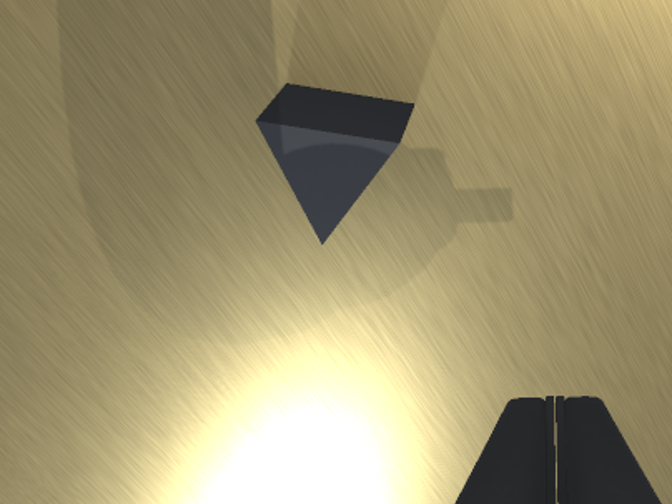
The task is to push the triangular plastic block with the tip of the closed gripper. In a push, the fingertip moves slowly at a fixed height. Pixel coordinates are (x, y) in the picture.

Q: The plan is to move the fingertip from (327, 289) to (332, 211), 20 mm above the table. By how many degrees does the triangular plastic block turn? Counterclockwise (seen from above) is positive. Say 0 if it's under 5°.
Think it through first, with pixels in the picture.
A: In the picture, it goes mostly up.
The center of mass is at (338, 149). Projected to the push's height, it's at (335, 155).
The push's line passes through the center of mass.
Pushing up, through the center of mass, slides it with almost no turn.
Answer: 0
